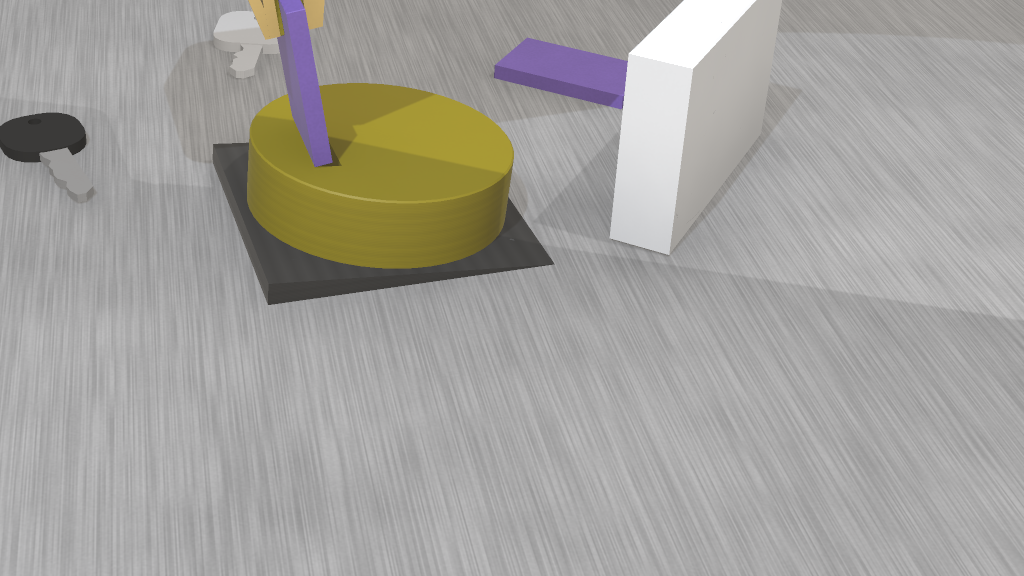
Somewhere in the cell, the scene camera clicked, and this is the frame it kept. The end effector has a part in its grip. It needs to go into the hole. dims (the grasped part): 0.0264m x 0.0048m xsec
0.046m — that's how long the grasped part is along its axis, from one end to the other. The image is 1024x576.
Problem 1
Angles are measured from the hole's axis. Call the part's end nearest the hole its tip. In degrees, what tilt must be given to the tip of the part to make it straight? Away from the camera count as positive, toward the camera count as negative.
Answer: -8°
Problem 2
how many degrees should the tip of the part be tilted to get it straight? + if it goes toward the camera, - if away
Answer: +8°
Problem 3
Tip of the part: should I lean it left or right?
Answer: Left.
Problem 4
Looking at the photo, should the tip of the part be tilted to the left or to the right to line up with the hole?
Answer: To the left.
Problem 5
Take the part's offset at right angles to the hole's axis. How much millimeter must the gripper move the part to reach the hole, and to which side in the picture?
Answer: 2.0 mm to the right
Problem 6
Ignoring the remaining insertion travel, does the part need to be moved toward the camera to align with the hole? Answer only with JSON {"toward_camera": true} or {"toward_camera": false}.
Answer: {"toward_camera": false}
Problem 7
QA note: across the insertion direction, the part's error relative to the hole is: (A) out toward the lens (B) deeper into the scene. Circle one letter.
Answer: A
